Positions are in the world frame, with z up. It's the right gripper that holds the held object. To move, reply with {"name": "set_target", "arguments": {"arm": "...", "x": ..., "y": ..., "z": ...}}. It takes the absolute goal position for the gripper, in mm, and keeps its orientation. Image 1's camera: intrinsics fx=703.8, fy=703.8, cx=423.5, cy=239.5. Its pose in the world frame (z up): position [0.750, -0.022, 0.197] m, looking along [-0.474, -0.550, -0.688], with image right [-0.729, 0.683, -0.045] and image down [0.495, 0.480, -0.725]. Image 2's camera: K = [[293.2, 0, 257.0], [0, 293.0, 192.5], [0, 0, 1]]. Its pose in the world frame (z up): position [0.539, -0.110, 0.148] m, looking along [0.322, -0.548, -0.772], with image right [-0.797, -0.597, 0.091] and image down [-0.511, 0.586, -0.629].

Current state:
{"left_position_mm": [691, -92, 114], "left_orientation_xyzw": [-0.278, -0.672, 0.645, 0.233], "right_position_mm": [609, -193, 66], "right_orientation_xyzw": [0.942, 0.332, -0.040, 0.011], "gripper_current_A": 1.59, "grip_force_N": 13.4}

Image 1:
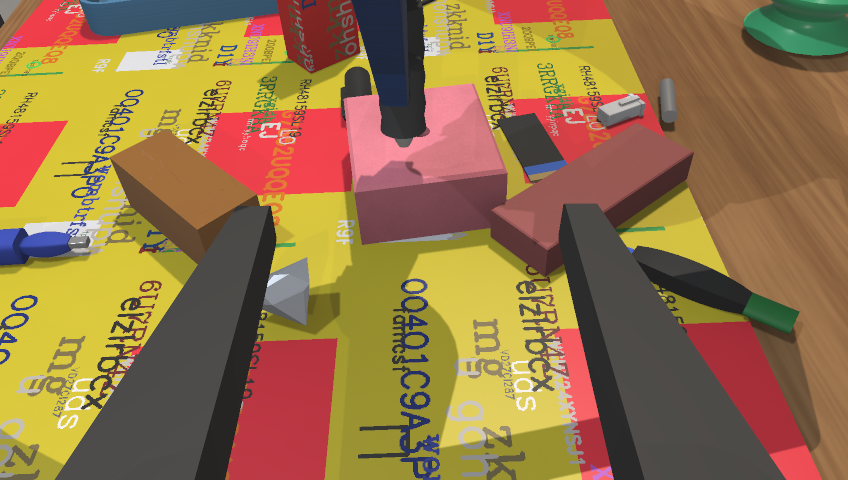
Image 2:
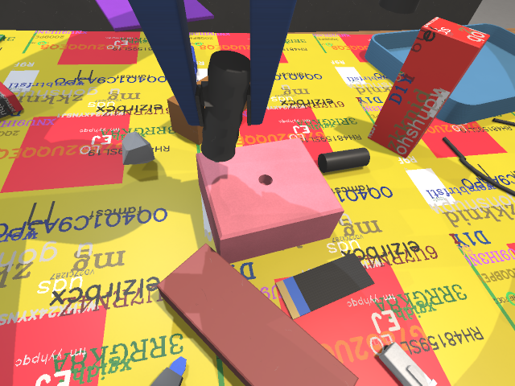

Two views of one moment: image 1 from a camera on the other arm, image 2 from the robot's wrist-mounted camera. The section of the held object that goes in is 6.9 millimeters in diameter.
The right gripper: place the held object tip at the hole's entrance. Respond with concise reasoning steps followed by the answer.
Now at [609, -193, 66]
Move by [-22, -15, -12]
x: 609 - 22 = 587
y: -193 - 15 = -208
z: 66 - 12 = 54
Final answer: {"name": "set_target", "arguments": {"arm": "right", "x": 587, "y": -208, "z": 54}}

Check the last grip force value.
13.4 N

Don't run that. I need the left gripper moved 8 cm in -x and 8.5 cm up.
{"name": "set_target", "arguments": {"arm": "left", "x": 611, "y": -92, "z": 199}}
